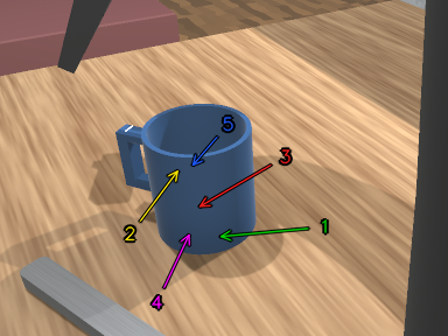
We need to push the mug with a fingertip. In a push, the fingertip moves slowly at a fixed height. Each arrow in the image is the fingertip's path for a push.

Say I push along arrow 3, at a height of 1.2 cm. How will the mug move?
It slides along with almost no turn.

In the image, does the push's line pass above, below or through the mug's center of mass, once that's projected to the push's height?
Through it

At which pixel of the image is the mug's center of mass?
(195, 182)

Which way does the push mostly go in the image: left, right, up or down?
left

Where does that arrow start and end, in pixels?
From (270, 165) to (200, 206)
